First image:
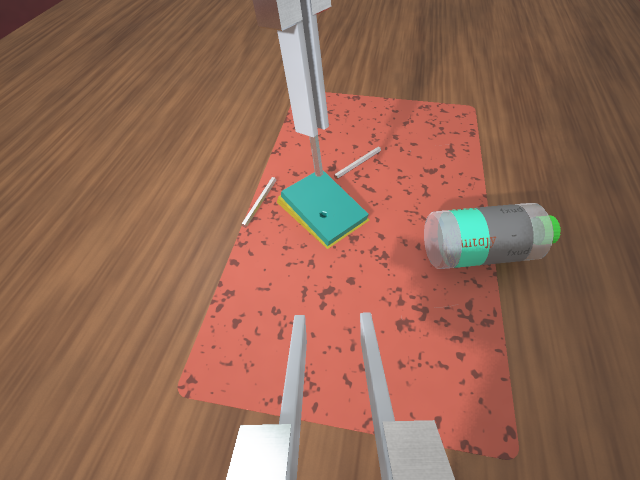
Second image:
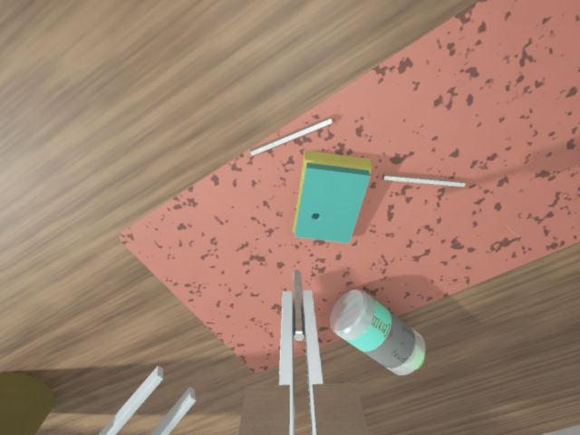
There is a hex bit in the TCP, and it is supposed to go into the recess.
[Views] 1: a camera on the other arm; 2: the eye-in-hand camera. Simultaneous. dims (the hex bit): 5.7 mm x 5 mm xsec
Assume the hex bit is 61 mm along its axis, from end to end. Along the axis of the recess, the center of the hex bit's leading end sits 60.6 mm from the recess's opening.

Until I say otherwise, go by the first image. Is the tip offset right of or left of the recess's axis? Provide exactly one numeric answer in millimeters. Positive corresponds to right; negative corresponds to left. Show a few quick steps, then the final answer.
Tip at (319,174), recess at (323,214)
Gap along the axis ≈ 60.6 mm
Pushed straight in, it lands at (312,224)
Its miss has a component of 9.5 px left
Scale that way ≈ 1.21 px/mm
Offset = 9.5 / 1.21 = 7.9 mm
So: -7.9
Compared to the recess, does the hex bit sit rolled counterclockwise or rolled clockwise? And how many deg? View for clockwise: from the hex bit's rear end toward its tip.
Unclear from this view: probably between 4 degrees counterclockwise and 39 degrees counterclockwise. I'd look again from closer, or from another side.
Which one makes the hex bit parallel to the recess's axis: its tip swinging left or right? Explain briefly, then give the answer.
Tip at (319,174)
20 mm back along its center line: (315,149)
If it were straight, that would be at (322,153)
The difference has a component of 7.5 px left
At about 1.56 px/mm, that's 7.5 / 1.56 = 4.8 mm
Its rear end leans asin(4.8 / 20) = 14° that way, so its tip points right
So: Left
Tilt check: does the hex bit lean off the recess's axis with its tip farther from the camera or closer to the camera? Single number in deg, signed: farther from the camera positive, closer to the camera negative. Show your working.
Tip at (319,174)
20 mm back along its center line: (315,149)
If it were straight, that would be at (322,153)
The difference has a component of 4.7 px farther from the camera
At about 1.13 px/mm, that's 4.7 / 1.13 = 4.2 mm
Its rear end leans asin(4.2 / 20) = 12° that way, so its tip points closer to the camera
So: -12
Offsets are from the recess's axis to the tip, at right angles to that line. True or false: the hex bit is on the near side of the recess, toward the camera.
True
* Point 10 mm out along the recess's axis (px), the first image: (324,207)
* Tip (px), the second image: (296,273)
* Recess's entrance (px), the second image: (315,216)
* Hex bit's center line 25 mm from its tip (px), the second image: (297,294)
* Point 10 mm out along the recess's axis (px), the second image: (316,224)
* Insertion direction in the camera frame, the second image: [0.04, -0.61, 0.79]
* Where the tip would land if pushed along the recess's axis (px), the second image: (297,216)
